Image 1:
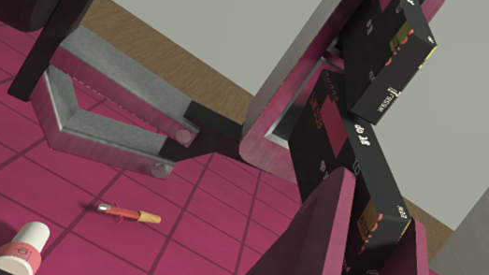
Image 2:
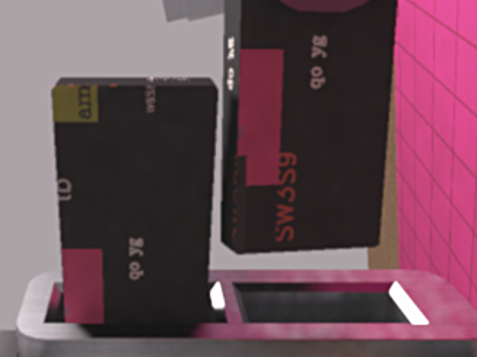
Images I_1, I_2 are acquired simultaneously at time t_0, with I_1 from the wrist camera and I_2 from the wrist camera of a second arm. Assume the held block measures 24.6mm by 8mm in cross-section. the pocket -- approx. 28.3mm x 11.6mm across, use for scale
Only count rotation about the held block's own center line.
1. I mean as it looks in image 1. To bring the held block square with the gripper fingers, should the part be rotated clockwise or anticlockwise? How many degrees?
Clockwise, 15.5 degrees
